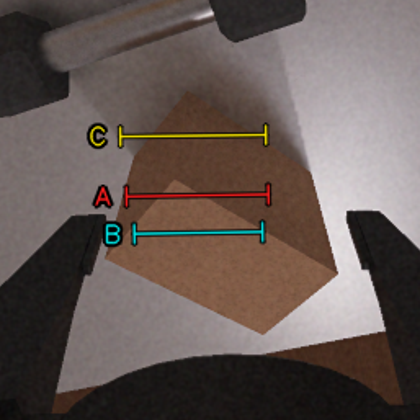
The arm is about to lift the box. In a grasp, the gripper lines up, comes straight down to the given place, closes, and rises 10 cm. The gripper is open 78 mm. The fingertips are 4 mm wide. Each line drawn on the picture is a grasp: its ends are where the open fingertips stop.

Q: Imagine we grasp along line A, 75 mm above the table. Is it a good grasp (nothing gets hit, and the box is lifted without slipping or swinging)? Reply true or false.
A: false
